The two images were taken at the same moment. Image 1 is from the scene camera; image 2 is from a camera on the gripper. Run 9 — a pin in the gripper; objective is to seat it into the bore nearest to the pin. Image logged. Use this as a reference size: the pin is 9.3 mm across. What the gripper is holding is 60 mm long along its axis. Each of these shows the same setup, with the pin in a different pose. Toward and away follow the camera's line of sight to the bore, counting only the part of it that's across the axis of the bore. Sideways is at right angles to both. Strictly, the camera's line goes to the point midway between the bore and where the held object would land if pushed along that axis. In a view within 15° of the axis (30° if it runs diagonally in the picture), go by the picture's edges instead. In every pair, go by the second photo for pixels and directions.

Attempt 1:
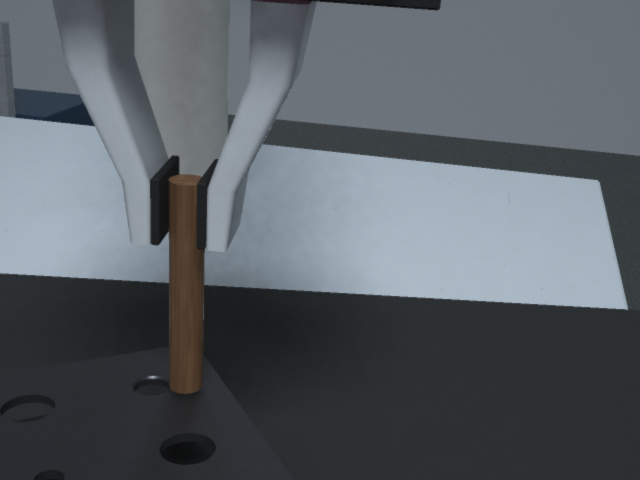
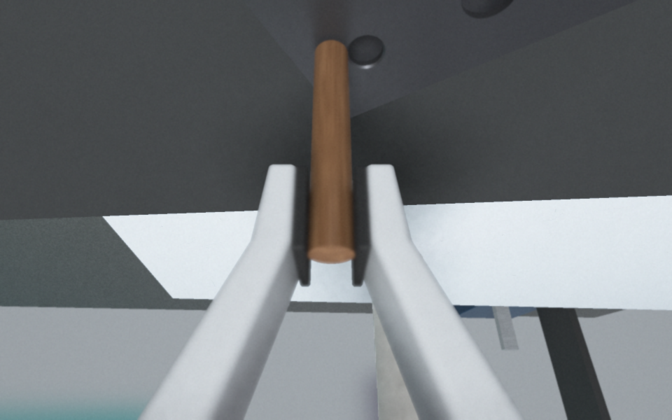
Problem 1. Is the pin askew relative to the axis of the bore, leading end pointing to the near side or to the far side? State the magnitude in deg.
Far side, 1.3°
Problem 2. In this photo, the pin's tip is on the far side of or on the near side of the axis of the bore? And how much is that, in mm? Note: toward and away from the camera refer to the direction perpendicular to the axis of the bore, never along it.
Near side, 1 mm
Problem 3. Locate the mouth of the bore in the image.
[365, 52]

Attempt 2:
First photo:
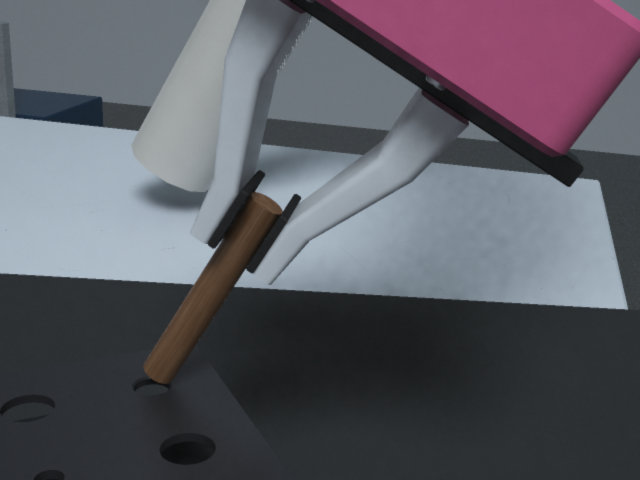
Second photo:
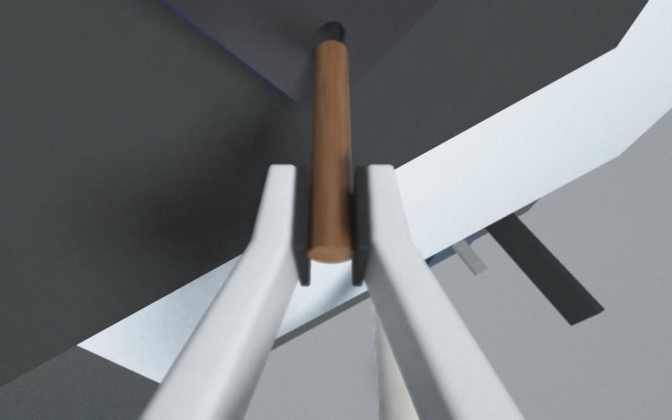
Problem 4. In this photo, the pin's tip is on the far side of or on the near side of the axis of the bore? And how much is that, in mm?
Far side, 1 mm
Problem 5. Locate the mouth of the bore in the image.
[329, 40]

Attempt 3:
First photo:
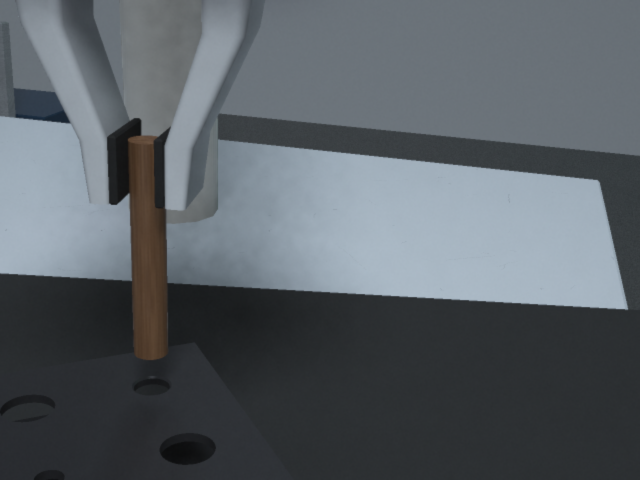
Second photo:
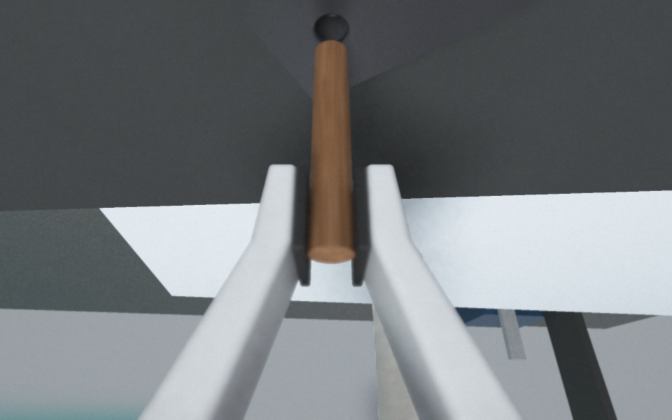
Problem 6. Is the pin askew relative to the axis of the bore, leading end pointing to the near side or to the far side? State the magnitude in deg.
0.0°
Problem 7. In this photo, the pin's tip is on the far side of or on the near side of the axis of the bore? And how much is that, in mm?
0 mm
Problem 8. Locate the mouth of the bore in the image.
[331, 31]

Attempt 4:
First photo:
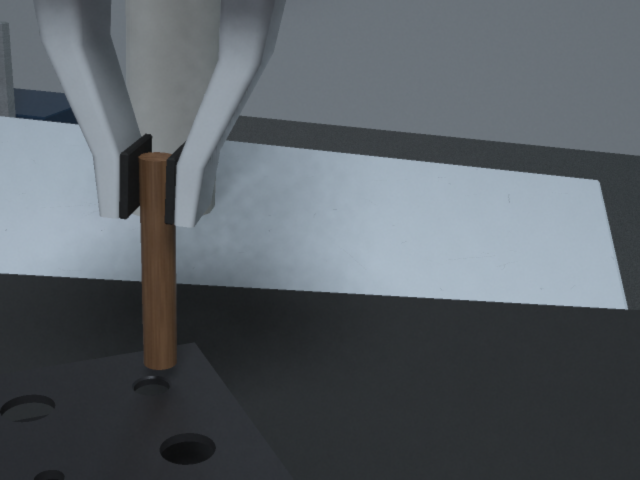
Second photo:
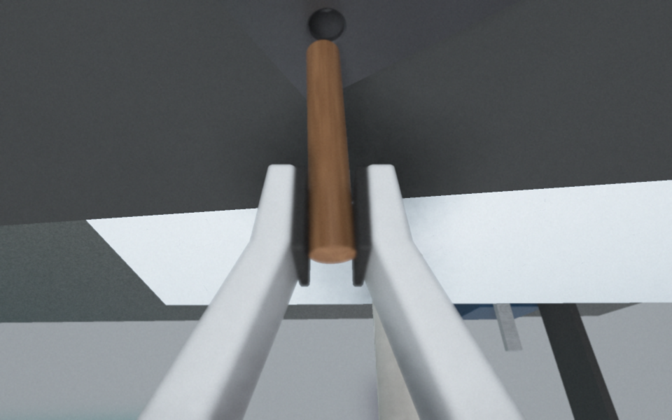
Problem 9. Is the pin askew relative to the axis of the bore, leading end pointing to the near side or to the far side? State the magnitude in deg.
0.0°
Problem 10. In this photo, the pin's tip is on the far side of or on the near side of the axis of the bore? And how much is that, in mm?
Far side, 5 mm
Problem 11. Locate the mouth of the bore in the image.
[326, 27]

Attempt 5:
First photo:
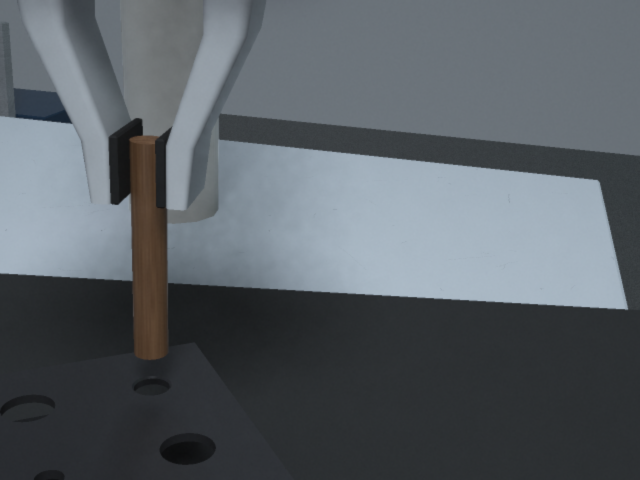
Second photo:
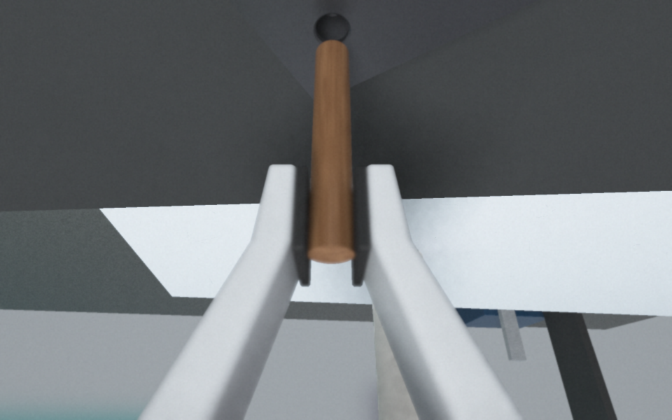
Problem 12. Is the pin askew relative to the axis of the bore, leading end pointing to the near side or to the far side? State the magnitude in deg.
Near side, 0.1°
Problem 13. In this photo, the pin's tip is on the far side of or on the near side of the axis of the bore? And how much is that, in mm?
0 mm
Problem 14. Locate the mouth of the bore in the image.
[332, 31]
